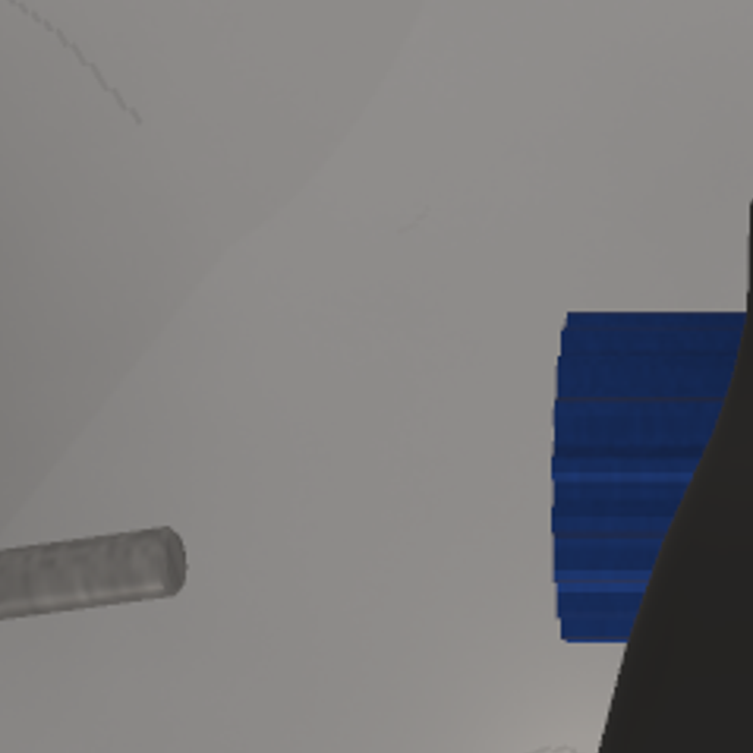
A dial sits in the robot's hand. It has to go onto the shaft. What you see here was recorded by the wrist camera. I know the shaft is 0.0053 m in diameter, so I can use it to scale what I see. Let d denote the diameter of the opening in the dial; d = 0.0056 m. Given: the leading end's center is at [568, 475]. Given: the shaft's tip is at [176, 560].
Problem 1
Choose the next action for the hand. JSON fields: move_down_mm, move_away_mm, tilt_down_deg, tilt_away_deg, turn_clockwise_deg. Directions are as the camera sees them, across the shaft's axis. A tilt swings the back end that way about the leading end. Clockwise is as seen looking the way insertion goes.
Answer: {"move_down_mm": 2.2, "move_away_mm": 2.2, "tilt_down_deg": -8, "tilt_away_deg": -5, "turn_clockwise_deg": 0}
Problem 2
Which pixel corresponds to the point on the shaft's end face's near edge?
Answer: [166, 562]
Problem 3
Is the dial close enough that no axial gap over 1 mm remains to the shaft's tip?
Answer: No
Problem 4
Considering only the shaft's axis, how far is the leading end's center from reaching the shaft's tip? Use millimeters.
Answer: 30.8 mm
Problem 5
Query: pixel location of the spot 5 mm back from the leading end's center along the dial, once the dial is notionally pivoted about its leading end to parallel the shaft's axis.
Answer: [634, 466]
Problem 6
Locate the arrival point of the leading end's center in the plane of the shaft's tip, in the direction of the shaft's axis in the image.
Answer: [163, 532]
